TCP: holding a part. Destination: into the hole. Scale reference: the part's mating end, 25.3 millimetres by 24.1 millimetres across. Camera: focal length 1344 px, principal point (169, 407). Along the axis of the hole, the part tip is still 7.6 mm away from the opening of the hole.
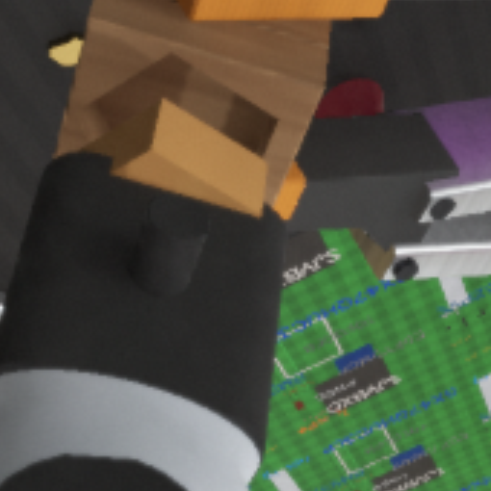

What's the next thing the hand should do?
It's lined up and straight, so push it straight in.
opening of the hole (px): (177, 143)
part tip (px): (169, 180)
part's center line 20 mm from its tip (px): (148, 289)
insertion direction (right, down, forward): [0.13, -0.75, 0.65]
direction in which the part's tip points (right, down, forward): [0.13, -0.75, 0.64]
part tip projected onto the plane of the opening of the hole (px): (177, 143)
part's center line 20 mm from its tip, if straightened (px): (148, 288)
